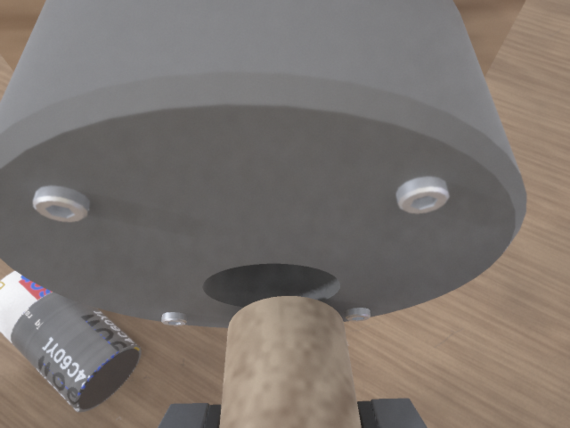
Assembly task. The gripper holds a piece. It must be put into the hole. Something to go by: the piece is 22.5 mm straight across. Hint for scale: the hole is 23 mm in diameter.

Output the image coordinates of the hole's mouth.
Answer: (272,289)

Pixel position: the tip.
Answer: (286,331)

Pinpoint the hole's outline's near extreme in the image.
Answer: (270,263)

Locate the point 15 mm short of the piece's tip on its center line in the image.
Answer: (289,411)

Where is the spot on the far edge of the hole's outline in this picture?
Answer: (273,308)

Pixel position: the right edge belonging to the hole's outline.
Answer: (339,288)

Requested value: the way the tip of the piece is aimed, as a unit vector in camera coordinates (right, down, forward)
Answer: [-0.03, -0.66, 0.75]

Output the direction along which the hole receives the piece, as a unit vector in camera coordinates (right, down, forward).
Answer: [-0.02, -0.87, 0.49]

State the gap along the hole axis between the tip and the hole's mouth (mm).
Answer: 4 mm

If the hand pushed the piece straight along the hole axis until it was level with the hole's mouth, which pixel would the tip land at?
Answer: (285,311)

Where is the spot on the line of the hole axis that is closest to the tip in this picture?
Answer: (272,312)

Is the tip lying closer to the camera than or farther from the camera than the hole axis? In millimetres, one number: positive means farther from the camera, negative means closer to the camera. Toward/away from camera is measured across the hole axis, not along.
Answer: 14

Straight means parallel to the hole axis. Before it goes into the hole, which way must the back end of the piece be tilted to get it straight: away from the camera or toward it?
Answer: The back end must be tilted 19.4° away from the camera.

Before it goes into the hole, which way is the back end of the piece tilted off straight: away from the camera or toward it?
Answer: The back end is tilted 19.4° toward the camera.

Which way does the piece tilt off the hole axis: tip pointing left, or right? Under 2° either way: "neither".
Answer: neither

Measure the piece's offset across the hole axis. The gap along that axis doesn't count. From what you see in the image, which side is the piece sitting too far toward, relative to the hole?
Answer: The right

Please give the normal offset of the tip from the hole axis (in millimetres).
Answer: 14 mm
